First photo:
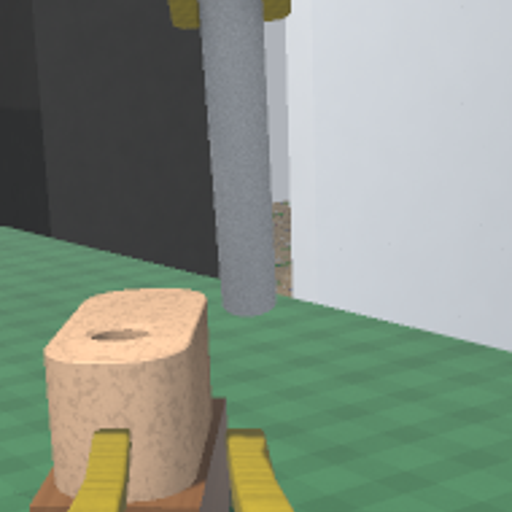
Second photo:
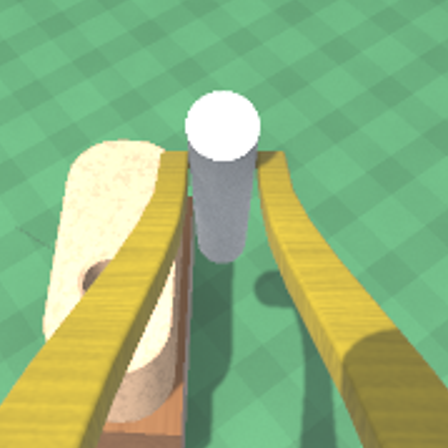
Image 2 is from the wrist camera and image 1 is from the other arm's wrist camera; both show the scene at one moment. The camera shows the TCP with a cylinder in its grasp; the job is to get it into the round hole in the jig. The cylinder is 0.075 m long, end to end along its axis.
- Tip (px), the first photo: (249, 302)
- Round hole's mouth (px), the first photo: (120, 331)
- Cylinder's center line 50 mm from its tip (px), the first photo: (234, 67)
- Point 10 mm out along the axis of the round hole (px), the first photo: (117, 283)
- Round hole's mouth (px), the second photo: (108, 280)
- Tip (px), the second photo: (221, 239)
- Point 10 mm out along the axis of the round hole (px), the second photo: (104, 257)
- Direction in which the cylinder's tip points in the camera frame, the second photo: [0.08, 0.38, 0.92]
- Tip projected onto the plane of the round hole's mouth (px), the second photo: (221, 246)
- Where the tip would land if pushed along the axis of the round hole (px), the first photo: (249, 316)

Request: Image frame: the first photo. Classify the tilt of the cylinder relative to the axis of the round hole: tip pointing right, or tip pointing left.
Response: Right

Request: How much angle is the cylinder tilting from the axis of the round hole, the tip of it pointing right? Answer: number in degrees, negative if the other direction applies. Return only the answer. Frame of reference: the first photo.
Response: 2.3

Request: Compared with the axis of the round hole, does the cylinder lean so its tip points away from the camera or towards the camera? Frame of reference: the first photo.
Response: Away

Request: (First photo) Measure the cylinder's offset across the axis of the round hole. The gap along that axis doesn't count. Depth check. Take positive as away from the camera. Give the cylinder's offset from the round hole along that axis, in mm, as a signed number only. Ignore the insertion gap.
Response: +7

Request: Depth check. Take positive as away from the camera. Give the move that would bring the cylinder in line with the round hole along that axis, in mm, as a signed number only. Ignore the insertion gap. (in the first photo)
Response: -7
